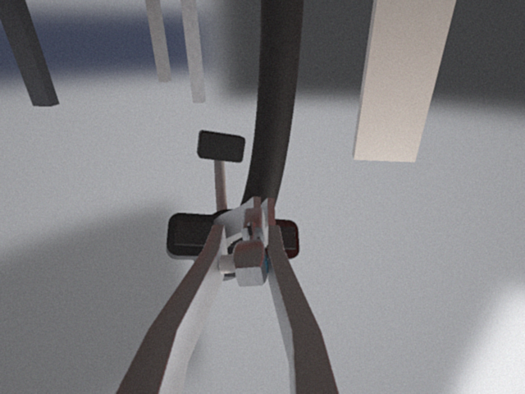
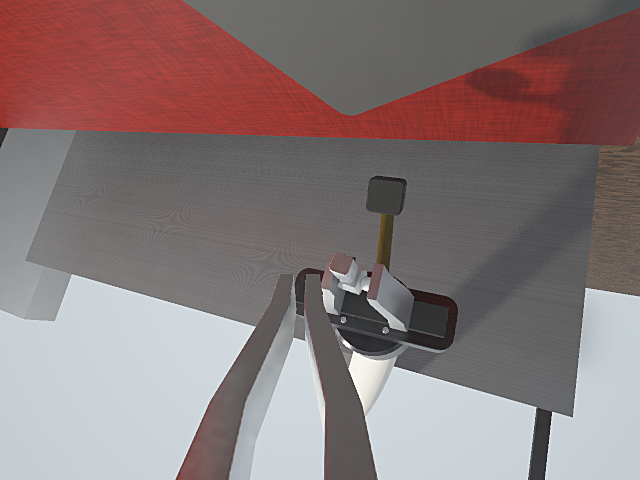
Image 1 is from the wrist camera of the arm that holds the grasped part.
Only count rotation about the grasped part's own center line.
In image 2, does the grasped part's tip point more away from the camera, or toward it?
toward

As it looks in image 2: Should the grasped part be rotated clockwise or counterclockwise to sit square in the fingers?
counterclockwise

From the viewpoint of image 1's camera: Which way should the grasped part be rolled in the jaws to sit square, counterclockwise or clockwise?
clockwise

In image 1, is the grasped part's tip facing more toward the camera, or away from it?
away
